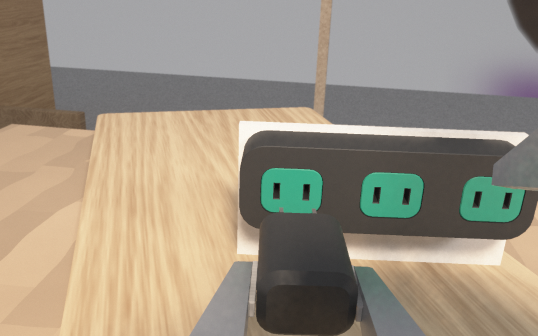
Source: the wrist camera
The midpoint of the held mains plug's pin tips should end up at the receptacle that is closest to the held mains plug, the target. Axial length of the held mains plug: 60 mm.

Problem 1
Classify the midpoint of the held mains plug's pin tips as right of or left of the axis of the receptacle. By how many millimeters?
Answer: 1.8 mm right
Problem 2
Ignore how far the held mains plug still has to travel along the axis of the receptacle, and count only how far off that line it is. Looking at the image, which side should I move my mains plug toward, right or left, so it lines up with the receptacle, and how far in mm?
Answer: Left, 1.8 mm
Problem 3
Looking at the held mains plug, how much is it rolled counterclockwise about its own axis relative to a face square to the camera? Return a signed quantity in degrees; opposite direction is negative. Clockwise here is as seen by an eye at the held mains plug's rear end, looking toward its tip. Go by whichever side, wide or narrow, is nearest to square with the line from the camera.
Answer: -9
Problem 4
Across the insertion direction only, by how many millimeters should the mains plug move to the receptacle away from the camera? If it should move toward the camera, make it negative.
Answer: -1.7 mm
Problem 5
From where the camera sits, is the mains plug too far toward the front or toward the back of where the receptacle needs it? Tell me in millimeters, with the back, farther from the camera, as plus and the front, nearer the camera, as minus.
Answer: +1.7 mm
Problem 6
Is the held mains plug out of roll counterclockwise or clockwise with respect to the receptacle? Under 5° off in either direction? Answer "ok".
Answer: ok
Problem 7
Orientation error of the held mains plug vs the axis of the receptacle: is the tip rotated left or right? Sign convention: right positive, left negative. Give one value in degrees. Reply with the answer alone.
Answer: -1
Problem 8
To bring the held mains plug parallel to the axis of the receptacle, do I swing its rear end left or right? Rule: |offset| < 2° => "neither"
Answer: neither
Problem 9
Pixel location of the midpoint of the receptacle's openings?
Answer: (291, 191)
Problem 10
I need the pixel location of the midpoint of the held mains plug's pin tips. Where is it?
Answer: (297, 214)
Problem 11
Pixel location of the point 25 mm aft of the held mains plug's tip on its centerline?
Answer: (300, 247)
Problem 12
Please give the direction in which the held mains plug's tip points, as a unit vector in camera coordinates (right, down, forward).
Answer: [0.00, -0.36, 0.93]
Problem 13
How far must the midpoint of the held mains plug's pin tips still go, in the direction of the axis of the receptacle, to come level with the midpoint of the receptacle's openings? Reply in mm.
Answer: 18.8 mm
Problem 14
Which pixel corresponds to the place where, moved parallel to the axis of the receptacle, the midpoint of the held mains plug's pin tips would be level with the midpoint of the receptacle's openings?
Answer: (295, 195)
